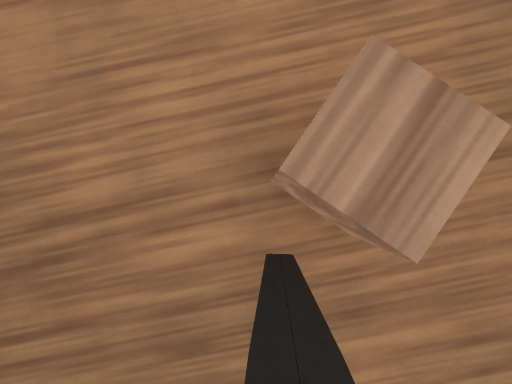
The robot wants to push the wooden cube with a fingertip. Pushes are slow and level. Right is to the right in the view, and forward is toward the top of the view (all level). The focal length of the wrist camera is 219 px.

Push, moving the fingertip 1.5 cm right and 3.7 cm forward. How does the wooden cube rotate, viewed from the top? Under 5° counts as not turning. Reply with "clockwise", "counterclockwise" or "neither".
clockwise

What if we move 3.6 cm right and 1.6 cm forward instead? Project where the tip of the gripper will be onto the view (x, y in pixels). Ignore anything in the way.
[352, 224]

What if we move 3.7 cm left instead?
[204, 257]

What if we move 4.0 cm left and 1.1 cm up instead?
[192, 264]
